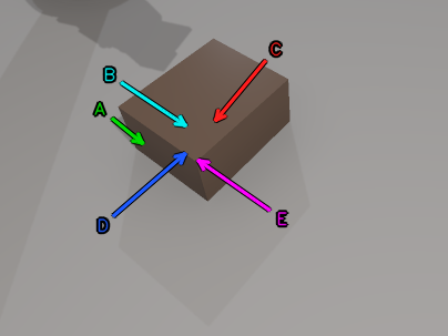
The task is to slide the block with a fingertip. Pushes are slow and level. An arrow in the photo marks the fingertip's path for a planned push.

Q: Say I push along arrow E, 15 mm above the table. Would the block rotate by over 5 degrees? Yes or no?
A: Yes
